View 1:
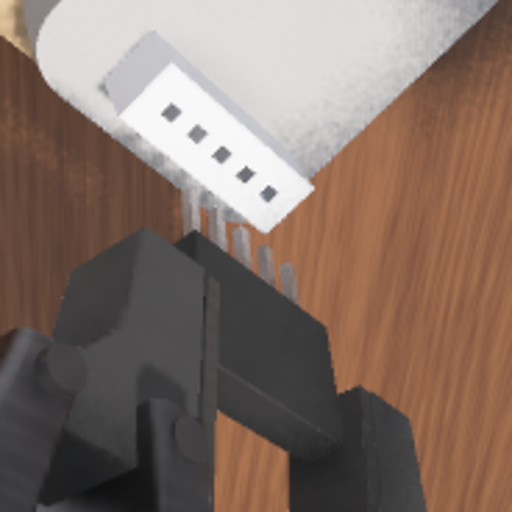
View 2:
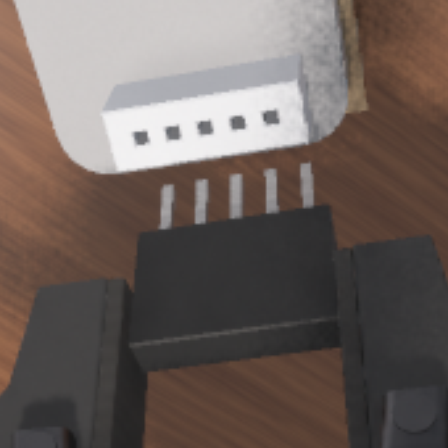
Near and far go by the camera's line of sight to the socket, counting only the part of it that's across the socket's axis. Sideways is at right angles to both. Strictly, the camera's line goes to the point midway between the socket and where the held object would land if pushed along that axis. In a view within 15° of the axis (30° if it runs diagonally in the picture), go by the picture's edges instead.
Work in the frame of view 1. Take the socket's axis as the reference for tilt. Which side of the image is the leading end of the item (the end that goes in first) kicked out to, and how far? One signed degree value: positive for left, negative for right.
-15°
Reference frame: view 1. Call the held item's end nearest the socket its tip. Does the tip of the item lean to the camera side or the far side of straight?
It leans to the camera side, by 7°.
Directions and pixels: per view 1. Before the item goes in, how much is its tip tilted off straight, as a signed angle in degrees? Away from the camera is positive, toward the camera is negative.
-7°
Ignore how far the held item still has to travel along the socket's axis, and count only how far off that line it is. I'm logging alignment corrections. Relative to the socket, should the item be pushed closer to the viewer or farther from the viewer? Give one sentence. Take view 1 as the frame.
It should be pushed closer to the viewer.
